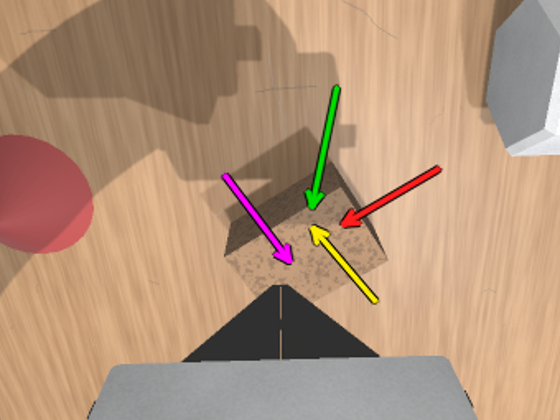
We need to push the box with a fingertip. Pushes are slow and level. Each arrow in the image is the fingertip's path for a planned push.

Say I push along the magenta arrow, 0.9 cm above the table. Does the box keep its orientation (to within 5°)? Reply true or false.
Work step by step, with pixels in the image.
The push goes from (225, 176) to (289, 260).
In the image, it goes mostly down.
The center of mass is at (304, 240). Projected to the push's height, it's at (303, 232).
The push's line passes left of the center of mass.
Pushing down, left of the center of mass, turns it counterclockwise.
Answer: false
